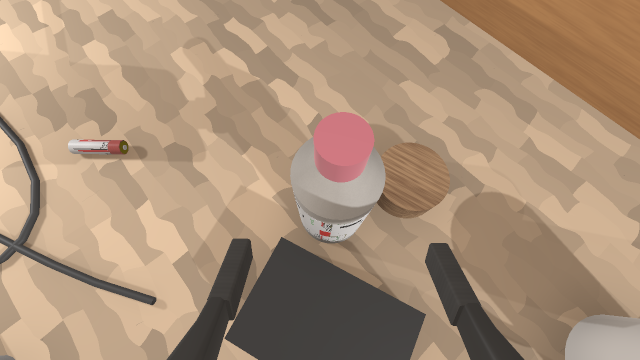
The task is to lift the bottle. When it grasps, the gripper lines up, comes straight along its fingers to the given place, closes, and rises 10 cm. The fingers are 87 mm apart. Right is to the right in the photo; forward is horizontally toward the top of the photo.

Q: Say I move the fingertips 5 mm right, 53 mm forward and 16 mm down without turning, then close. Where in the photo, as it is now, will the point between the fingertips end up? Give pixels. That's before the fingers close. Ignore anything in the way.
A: (343, 165)

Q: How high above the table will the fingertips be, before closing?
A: 101 mm

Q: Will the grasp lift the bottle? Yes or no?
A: Yes

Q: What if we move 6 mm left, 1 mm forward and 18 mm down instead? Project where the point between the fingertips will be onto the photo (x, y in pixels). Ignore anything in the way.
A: (326, 251)

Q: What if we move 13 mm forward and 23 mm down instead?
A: (336, 231)

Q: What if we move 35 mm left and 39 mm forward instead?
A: (273, 177)
